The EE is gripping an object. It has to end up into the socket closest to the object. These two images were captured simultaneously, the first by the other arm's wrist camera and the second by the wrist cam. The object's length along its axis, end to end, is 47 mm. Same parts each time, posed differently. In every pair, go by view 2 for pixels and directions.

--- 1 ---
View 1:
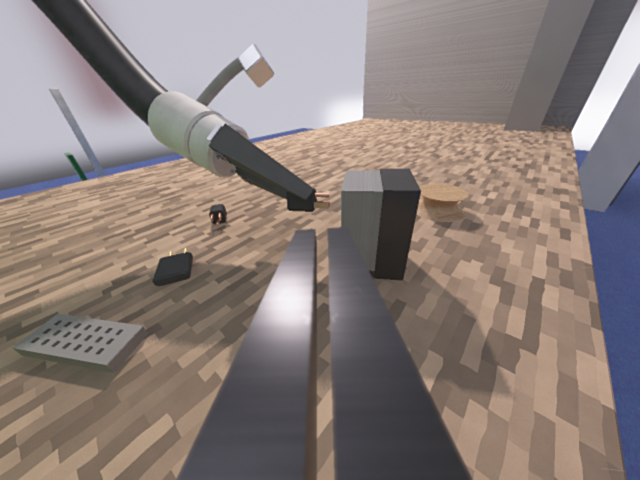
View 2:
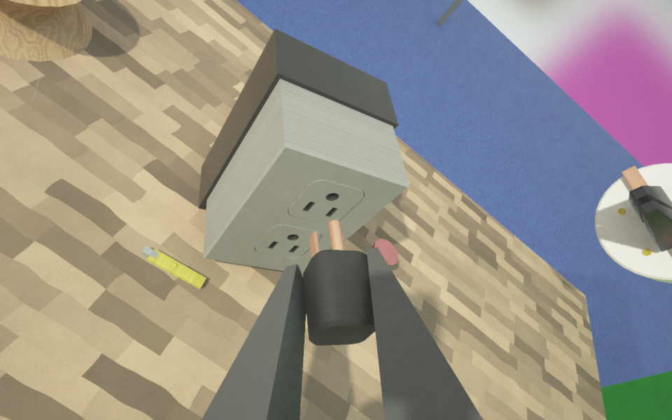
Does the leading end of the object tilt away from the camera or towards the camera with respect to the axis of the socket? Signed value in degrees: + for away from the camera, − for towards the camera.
0

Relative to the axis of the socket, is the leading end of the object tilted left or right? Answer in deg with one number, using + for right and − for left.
-1

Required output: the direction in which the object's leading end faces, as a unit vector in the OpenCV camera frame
[-0.13, -0.82, 0.56]

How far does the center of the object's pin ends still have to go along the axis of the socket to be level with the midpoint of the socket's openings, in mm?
16 mm

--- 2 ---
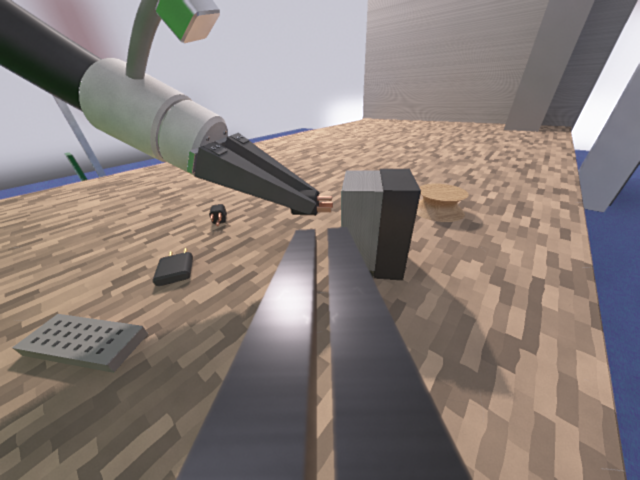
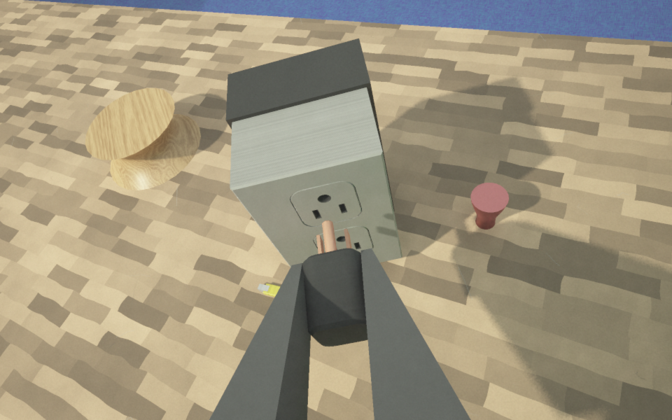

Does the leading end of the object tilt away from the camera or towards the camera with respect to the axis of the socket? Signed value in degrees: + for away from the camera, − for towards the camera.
0

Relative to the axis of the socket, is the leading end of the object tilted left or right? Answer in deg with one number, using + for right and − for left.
0

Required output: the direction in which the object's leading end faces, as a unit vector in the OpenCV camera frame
[-0.12, -0.82, 0.55]

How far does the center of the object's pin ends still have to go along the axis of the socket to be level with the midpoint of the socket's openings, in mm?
13 mm

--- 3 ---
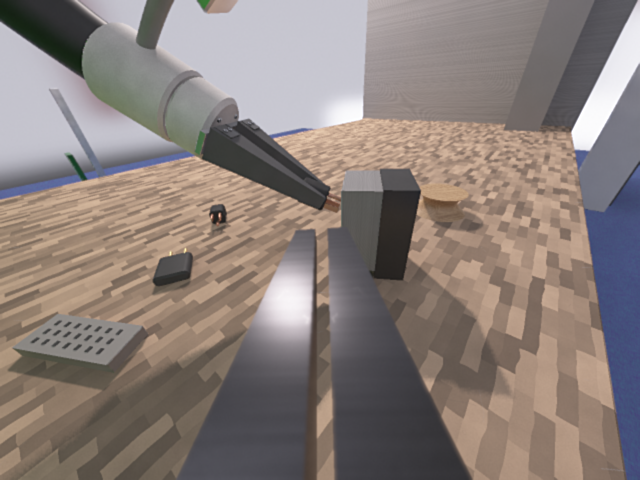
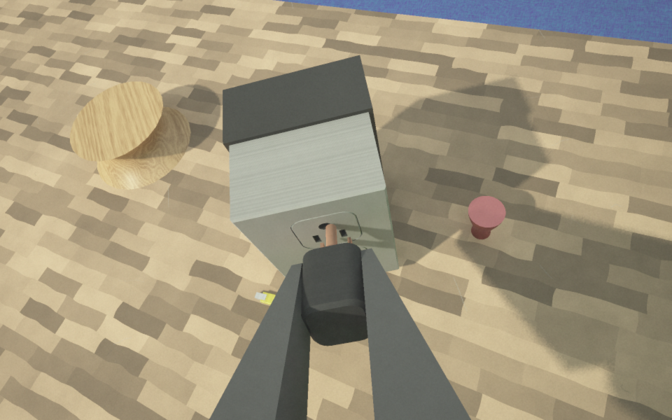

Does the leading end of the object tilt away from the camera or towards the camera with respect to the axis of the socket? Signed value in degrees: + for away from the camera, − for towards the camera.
21

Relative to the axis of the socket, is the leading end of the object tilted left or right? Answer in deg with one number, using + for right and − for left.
4

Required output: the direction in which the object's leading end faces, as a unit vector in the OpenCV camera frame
[-0.04, -0.64, 0.76]

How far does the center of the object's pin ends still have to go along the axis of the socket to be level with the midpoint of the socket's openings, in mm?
3 mm

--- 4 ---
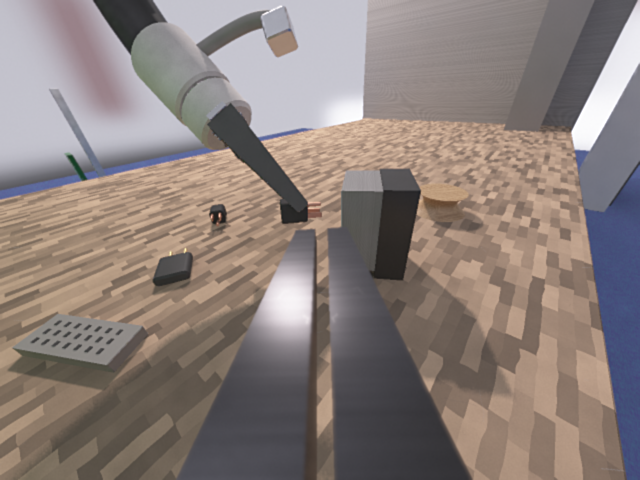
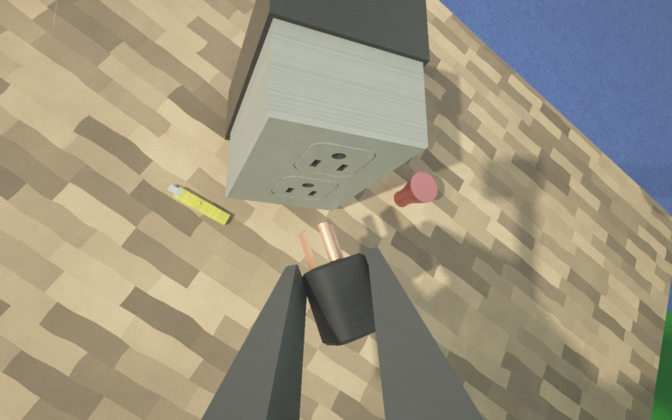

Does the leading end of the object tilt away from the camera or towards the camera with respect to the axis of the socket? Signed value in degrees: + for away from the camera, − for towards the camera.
-5

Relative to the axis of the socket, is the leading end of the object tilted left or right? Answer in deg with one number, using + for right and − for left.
-20

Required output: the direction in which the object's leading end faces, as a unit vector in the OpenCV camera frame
[-0.33, -0.93, 0.18]

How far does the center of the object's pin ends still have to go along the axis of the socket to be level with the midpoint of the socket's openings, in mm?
27 mm
